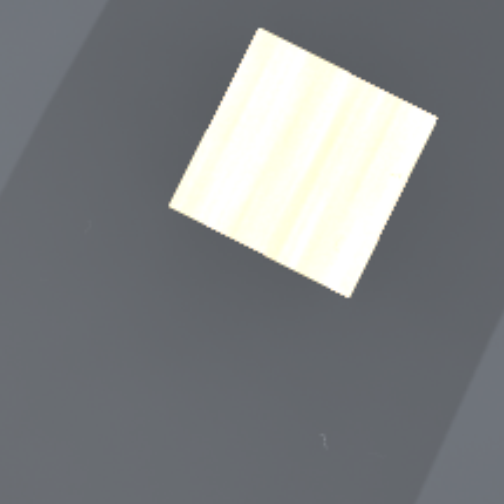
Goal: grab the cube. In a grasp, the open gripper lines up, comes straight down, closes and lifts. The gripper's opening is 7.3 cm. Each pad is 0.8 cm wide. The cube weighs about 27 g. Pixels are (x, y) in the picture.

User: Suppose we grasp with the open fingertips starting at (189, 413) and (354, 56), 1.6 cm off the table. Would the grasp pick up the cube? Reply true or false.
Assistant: true
